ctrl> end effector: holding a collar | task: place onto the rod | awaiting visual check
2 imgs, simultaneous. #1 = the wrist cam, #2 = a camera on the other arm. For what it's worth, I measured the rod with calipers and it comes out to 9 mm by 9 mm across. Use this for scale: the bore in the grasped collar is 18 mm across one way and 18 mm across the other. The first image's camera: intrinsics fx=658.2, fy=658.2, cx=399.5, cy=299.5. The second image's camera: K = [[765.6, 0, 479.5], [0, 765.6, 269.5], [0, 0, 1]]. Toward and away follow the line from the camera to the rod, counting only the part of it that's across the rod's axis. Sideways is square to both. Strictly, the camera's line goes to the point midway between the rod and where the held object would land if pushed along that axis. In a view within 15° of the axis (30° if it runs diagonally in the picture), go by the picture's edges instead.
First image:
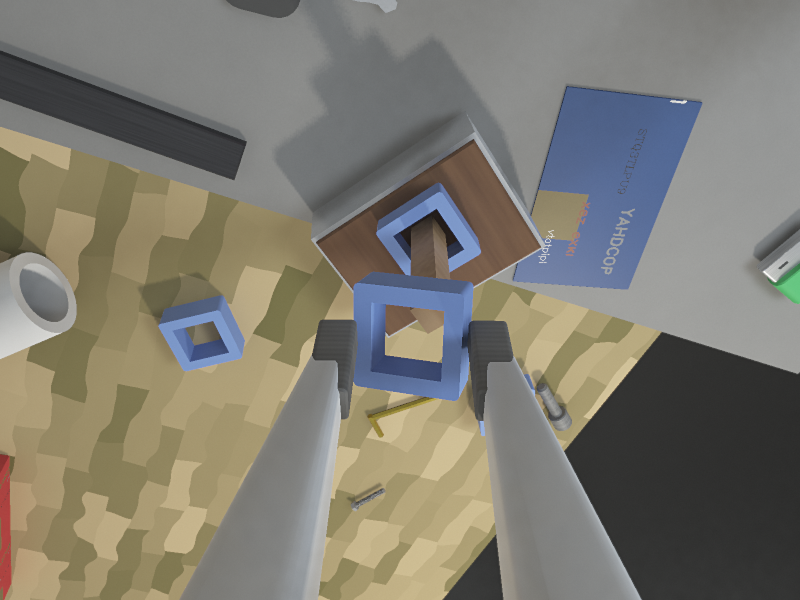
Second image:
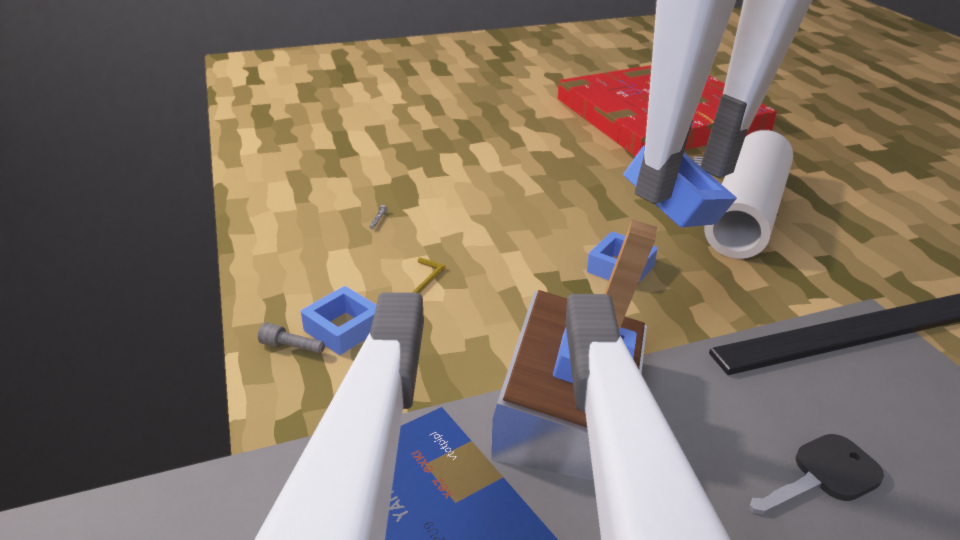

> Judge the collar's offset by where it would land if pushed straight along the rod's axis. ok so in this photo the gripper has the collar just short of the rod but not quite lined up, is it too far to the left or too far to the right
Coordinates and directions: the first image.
too far to the left
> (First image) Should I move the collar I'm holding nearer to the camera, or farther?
I should move it farther.
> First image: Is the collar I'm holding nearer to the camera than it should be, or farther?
It's nearer than it should be.
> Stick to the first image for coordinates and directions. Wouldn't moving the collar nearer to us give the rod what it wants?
No
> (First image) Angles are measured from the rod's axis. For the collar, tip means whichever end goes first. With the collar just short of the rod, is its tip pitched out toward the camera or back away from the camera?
Back away from the camera
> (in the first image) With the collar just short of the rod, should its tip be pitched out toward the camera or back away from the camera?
Out toward the camera
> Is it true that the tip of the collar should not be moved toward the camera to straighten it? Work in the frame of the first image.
No
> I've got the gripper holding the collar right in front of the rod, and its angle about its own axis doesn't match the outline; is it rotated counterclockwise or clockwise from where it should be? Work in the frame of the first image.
It's rotated 34° clockwise from where it should be.
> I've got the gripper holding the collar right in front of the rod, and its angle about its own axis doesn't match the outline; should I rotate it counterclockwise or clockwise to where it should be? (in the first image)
Rotate it 34° counterclockwise.
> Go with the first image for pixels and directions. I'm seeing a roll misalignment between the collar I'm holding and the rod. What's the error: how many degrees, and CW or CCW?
34° CW
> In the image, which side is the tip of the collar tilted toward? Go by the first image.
Right
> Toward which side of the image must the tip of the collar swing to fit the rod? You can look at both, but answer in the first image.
Left
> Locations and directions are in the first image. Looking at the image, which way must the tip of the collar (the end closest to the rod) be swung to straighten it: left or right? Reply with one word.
left
